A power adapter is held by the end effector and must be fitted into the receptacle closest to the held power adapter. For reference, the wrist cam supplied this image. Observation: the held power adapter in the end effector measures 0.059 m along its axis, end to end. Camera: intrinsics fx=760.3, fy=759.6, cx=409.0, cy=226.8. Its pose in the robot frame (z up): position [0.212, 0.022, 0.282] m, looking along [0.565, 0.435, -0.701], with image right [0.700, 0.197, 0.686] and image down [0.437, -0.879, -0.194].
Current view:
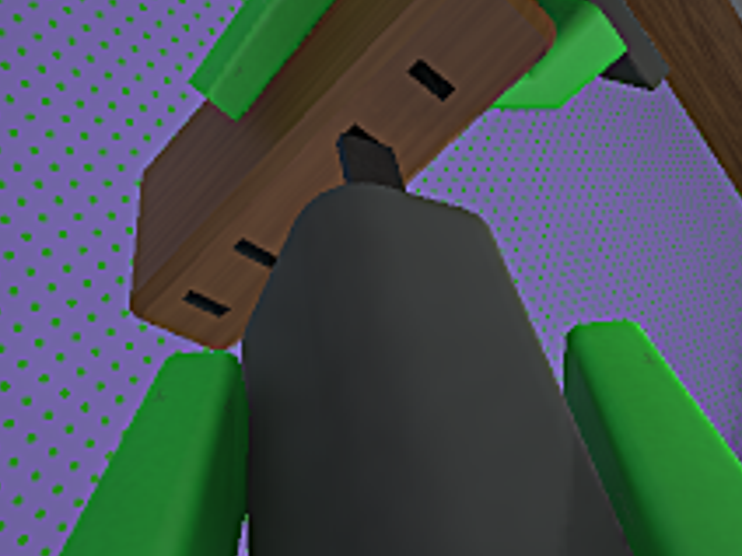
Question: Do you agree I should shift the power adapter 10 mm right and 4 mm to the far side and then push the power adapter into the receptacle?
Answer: No. Roll the power adapter 20° clockwise, as seen from its back end. Then make that move, and push it straight in.
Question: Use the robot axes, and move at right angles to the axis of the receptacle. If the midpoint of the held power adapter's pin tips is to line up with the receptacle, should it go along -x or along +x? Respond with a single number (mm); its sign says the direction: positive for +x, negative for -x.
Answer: 8
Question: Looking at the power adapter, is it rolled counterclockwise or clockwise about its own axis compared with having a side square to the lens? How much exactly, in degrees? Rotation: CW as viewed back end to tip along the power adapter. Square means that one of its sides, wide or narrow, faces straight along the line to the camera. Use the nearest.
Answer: 32° clockwise
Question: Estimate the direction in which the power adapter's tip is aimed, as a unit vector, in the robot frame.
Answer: [0.03, 0.84, -0.54]
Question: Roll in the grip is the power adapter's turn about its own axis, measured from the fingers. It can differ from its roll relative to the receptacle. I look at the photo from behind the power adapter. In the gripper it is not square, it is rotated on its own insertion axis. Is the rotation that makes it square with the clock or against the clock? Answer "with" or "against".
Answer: against
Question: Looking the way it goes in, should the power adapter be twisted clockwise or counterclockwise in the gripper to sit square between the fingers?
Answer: It should be twisted counterclockwise in the gripper.
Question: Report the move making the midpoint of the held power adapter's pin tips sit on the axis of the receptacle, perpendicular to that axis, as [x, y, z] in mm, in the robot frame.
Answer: [8.2, 3.3, 5.1]
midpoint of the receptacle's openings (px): (399, 112)
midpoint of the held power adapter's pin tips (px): (342, 187)
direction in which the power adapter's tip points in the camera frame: [-0.19, -0.62, 0.76]
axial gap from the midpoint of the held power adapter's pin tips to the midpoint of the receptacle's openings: 17 mm
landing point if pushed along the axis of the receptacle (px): (324, 112)
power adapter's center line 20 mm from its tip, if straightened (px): (372, 309)
